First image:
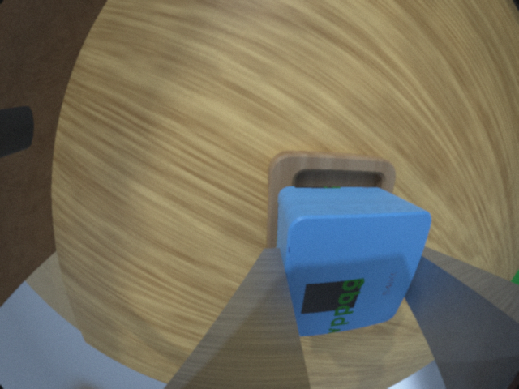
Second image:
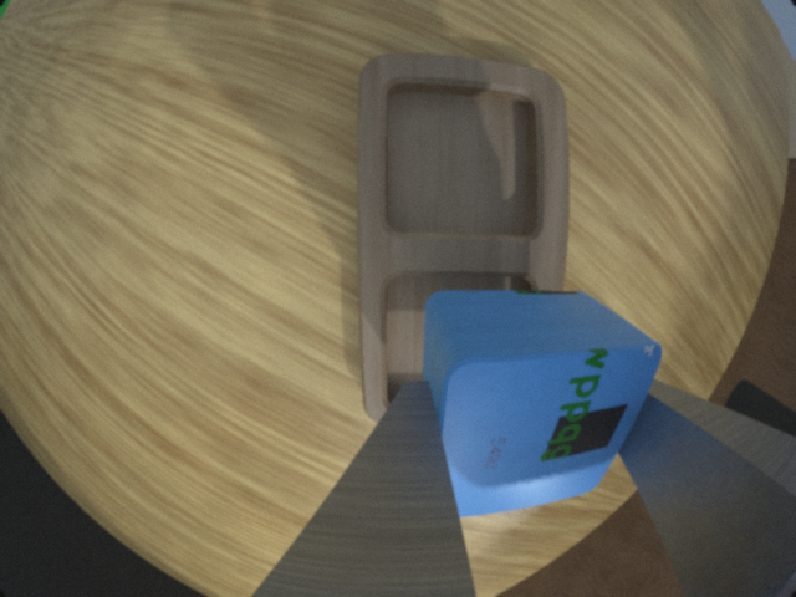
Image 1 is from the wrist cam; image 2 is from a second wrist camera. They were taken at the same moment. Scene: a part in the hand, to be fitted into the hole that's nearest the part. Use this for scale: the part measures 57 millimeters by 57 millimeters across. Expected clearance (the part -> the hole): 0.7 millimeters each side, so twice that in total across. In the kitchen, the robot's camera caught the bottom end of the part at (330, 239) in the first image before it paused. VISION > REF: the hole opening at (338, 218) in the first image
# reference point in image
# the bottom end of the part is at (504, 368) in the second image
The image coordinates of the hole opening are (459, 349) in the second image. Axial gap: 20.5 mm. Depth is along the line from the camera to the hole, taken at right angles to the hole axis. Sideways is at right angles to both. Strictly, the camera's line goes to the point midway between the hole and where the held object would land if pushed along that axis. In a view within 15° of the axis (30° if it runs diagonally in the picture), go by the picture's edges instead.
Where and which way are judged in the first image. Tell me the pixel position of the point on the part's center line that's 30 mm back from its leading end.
(351, 273)
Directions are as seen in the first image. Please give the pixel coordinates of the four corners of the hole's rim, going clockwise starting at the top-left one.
(296, 172), (385, 175), (366, 252), (289, 258)
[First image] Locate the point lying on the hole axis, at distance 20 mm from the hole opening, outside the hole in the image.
(350, 235)
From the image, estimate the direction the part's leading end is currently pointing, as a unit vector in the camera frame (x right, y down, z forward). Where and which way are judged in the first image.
[0.01, -0.26, 0.97]
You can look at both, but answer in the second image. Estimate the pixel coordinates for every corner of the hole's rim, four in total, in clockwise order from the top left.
(385, 276), (535, 278), (516, 405), (386, 410)
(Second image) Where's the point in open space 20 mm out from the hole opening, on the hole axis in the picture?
(470, 373)
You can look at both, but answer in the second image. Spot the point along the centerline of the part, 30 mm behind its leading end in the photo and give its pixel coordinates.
(536, 428)
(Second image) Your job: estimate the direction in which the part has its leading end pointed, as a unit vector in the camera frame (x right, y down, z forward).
[-0.01, -0.35, 0.94]
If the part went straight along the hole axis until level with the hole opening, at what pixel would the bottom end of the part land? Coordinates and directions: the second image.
(488, 345)
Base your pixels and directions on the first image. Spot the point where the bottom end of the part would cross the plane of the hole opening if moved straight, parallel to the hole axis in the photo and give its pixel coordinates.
(320, 221)
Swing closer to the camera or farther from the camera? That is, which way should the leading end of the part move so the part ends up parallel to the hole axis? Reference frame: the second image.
farther
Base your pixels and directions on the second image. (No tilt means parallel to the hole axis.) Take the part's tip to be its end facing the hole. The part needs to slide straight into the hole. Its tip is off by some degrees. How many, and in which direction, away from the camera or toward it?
5 degrees, toward the camera.
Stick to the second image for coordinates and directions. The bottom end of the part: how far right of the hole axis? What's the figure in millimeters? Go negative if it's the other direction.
11
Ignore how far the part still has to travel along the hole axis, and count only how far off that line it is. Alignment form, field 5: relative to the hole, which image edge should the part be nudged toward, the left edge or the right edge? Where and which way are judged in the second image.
Left edge
